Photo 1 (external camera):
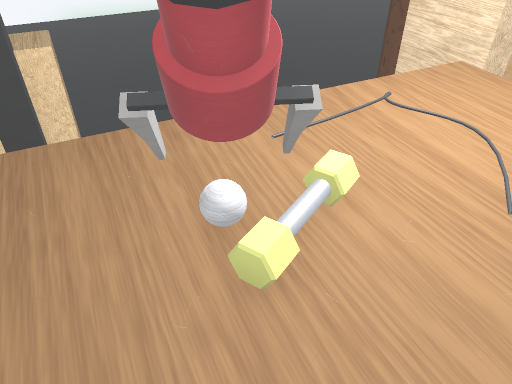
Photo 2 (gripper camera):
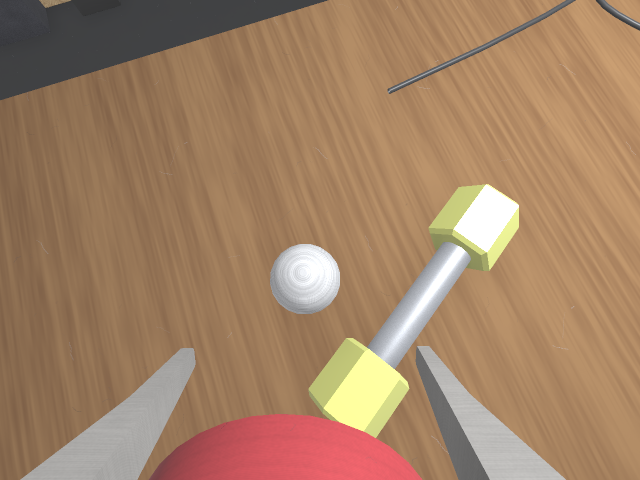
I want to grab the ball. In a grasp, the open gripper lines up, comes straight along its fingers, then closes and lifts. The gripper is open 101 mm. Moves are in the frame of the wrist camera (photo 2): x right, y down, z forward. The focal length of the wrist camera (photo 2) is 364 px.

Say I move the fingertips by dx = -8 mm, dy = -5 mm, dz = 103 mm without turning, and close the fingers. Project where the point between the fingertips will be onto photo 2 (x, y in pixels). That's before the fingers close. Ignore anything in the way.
(299, 304)

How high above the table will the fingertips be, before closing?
25 mm

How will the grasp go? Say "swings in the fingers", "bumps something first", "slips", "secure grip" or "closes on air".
slips
